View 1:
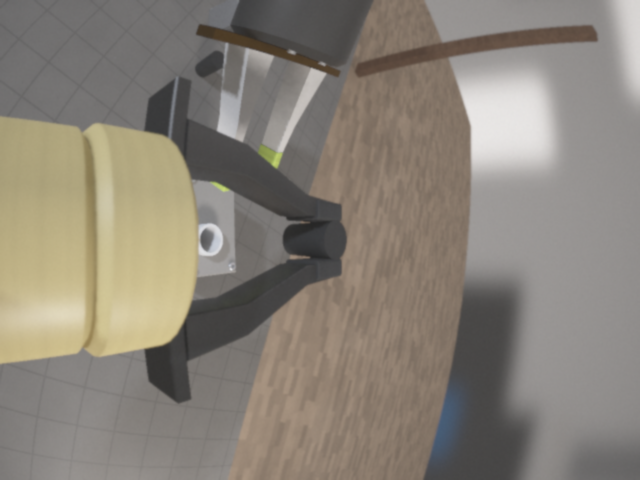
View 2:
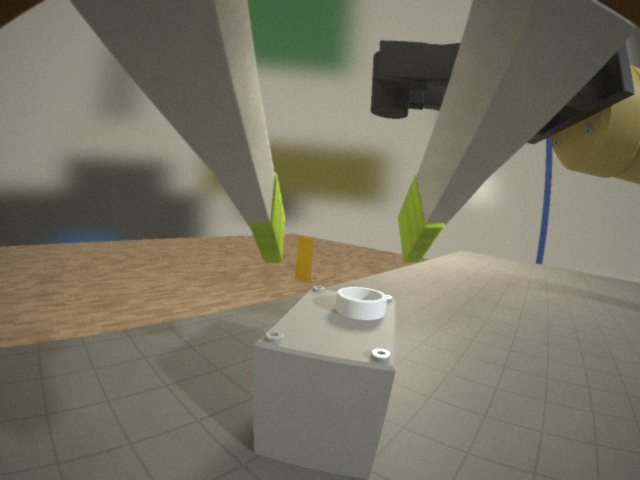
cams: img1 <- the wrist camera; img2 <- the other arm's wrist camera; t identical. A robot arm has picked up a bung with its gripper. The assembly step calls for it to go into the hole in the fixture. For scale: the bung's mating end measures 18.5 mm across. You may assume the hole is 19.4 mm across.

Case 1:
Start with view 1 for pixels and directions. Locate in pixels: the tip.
(293, 239)

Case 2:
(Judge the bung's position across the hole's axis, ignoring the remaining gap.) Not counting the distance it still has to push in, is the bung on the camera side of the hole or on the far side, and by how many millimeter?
On the camera side, 4.6 mm.

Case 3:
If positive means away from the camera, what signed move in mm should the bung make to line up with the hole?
+4.6 mm

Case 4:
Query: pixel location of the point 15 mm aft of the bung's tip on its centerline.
(314, 239)

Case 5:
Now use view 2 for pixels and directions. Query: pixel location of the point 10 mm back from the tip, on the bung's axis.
(390, 93)

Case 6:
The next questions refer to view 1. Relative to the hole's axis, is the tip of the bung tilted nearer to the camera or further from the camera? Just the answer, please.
further

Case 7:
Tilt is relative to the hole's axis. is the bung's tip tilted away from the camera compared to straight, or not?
yes

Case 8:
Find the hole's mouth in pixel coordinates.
(210, 239)

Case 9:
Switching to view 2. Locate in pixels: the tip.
(389, 113)

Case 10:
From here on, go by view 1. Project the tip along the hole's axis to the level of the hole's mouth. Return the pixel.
(205, 239)

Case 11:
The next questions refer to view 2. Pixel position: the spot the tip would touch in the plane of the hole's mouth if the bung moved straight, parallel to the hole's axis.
(371, 295)

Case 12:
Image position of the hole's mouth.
(362, 293)

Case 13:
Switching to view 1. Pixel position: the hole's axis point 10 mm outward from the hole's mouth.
(218, 239)

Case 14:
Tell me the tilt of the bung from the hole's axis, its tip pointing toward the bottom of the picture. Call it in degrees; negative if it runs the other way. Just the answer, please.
-1

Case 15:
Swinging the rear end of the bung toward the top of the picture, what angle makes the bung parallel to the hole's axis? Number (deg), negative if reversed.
+1

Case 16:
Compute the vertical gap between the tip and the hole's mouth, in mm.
84.5
